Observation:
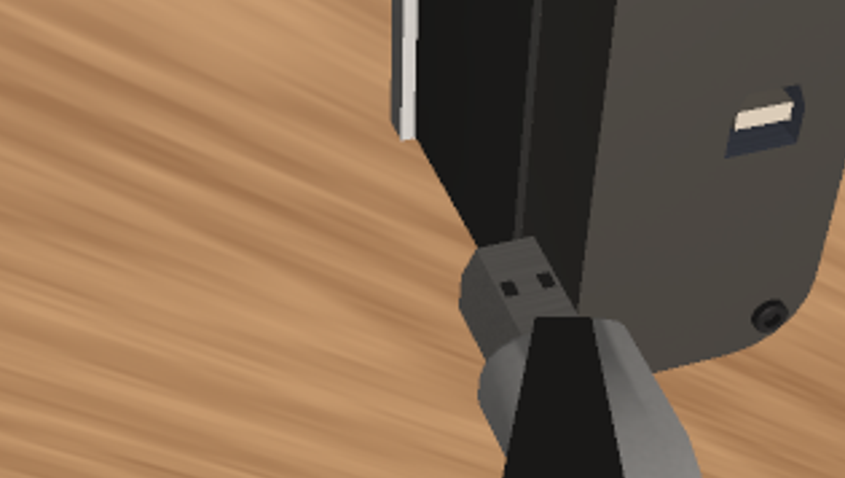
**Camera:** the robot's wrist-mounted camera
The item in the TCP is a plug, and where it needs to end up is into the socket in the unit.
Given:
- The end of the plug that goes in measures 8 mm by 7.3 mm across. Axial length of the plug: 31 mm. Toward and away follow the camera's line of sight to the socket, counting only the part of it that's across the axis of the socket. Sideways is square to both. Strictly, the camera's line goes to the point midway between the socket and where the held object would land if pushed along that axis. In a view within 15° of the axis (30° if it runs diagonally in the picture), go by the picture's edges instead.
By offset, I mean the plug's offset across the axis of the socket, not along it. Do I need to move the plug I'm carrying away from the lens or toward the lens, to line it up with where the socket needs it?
I need to move it away from the lens.
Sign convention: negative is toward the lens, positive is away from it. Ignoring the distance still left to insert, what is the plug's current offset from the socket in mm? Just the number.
-17.6
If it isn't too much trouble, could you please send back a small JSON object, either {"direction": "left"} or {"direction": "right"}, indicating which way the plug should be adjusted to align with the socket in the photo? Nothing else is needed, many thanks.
{"direction": "right"}
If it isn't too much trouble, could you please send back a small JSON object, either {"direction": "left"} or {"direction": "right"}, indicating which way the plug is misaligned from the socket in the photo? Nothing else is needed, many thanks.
{"direction": "left"}
